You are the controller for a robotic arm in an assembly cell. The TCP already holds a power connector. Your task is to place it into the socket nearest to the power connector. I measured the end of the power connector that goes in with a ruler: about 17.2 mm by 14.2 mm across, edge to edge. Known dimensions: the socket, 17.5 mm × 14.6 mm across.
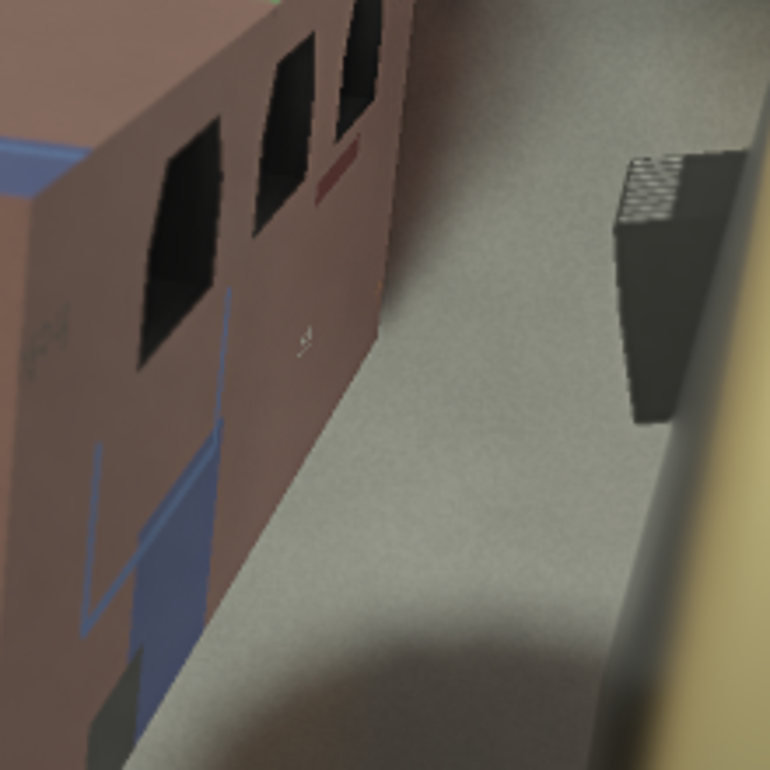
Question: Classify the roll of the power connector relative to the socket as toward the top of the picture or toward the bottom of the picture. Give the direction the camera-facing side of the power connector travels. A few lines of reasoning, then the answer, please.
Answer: Across its tip, its midline runs from (620, 191) to (644, 368)
Matched to the socket, that would run from (621, 187) to (643, 372)
So it's rolled about 6° toward the bottom of the picture
=> Down

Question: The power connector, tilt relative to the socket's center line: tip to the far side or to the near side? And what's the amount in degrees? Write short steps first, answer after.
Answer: If it were straight, the power connector would be seen about 87° from end-on
It's seen about 82° from end-on
Its tail end leans 87 - 82 = 5° to the near side, so its tip points to the far side
=> 5° to the far side

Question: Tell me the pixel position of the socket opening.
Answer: (185, 232)

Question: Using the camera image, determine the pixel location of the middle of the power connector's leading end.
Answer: (632, 280)

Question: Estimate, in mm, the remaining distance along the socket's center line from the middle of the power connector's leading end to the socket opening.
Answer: 32.0 mm

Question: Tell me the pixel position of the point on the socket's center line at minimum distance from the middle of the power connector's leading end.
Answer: (632, 287)

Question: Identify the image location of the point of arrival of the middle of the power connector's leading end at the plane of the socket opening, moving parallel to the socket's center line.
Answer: (182, 225)
